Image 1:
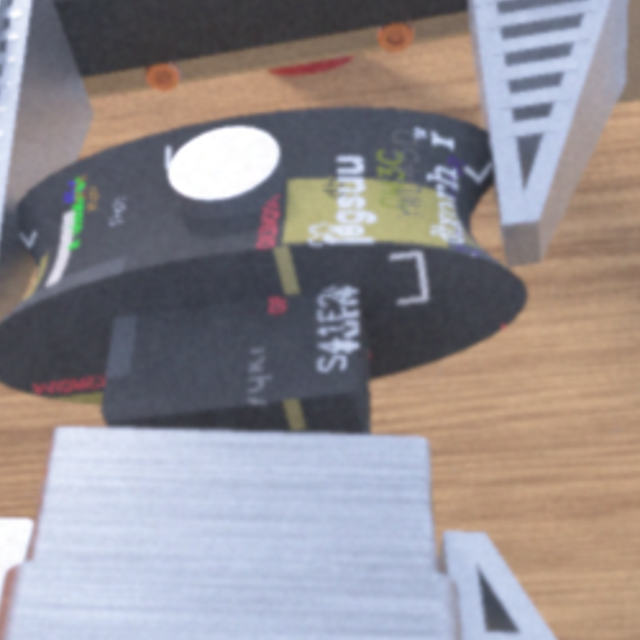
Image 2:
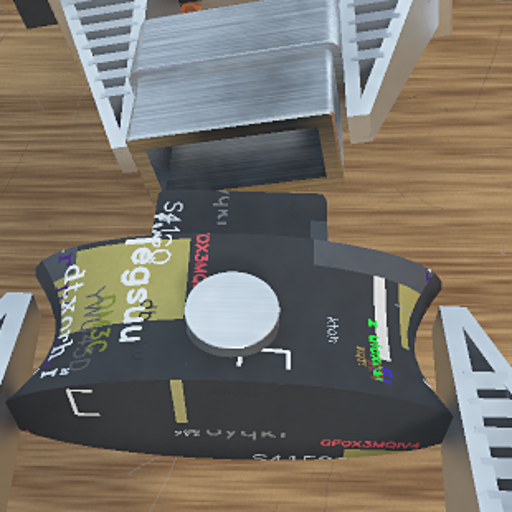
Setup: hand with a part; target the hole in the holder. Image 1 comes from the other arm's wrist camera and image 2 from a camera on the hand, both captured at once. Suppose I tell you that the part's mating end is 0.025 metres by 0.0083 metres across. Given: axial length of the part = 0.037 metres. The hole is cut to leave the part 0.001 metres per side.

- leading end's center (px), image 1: x=236, y=435
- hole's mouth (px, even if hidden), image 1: x=241, y=486
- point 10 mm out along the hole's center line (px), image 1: x=246, y=404
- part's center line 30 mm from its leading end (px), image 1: x=249, y=232
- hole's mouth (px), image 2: x=237, y=163
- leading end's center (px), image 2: x=242, y=209
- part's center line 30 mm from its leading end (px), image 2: x=232, y=377
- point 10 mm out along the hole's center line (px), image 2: x=233, y=209
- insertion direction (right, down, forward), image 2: [0.03, -0.79, 0.61]
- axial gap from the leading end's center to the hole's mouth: 8.0 mm
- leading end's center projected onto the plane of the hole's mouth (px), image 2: x=245, y=173
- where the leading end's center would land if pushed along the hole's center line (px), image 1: x=232, y=501

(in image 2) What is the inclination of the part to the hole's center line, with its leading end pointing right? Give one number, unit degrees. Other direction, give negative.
0

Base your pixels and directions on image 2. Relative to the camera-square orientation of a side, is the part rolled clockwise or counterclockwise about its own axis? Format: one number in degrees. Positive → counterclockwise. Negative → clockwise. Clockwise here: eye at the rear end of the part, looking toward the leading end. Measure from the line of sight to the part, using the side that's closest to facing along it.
+3

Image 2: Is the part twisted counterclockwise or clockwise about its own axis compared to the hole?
clockwise

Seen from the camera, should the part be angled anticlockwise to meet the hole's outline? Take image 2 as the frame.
Yes

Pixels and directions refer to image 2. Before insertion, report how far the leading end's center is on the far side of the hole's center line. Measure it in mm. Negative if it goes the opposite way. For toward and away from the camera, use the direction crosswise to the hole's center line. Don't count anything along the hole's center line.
+1.9

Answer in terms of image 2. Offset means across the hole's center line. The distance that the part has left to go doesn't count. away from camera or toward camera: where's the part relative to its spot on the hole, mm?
away from camera, 1.9 mm
